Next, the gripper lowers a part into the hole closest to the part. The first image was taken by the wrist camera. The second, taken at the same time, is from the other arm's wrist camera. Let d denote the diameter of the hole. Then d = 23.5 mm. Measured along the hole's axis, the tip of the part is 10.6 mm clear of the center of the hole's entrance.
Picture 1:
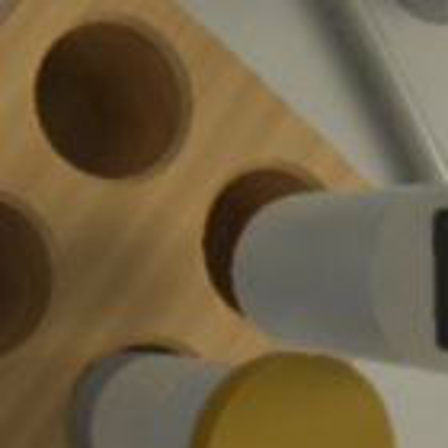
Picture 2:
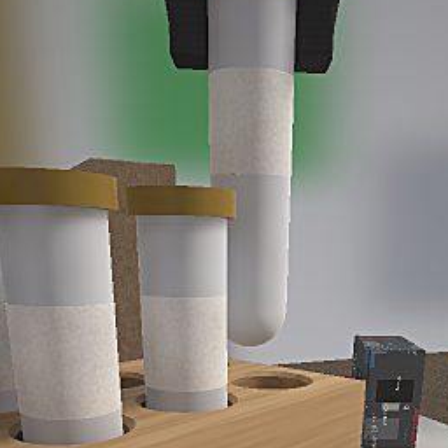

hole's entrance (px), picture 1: (274, 245)
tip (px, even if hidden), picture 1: (272, 270)
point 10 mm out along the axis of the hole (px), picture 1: (305, 242)
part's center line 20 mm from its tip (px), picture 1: (343, 273)
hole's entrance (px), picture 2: (268, 379)
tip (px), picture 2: (249, 345)
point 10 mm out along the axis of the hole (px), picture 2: (269, 345)
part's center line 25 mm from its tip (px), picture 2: (249, 251)
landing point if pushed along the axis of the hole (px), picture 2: (248, 382)
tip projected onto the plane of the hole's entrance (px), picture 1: (240, 271)
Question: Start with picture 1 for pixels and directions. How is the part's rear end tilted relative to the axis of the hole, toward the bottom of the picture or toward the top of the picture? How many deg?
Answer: 2° down
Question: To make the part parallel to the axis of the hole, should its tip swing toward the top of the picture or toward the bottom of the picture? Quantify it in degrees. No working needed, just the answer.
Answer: 2° down
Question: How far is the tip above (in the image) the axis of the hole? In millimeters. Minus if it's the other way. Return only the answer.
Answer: -3.6
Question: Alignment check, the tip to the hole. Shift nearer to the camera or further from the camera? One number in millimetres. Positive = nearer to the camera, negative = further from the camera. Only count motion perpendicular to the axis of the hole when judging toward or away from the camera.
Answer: -6.2
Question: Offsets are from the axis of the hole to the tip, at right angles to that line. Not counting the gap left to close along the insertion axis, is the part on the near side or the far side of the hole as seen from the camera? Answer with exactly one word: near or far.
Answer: near
